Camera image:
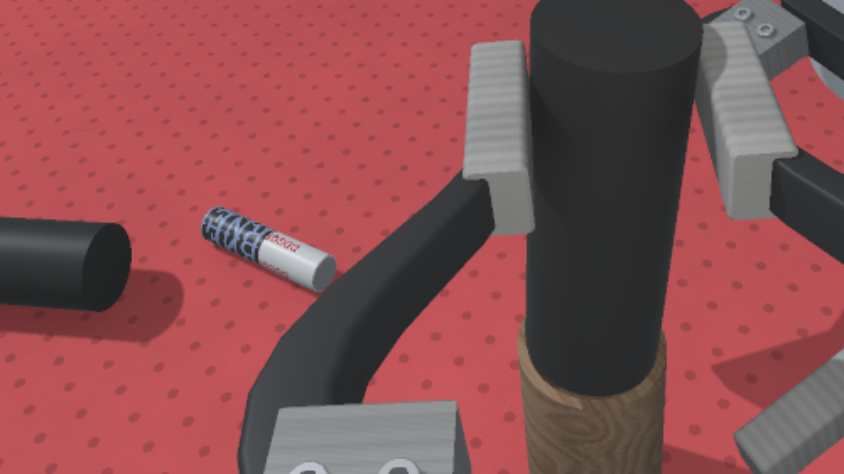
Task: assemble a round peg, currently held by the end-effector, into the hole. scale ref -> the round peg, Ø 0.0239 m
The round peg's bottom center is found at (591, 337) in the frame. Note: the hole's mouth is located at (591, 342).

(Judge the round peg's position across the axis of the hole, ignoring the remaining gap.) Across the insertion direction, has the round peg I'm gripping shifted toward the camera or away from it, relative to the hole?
It has shifted toward the camera.
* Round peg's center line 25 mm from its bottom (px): (598, 239)
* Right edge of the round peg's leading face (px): (658, 341)
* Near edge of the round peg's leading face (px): (592, 396)
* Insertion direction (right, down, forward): [0.09, 0.84, 0.53]
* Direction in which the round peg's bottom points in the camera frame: [0.02, 0.84, 0.54]
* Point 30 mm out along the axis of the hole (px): (588, 230)
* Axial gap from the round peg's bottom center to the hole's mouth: 8.5 mm
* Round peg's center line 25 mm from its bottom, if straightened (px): (588, 239)
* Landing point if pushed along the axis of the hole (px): (591, 367)
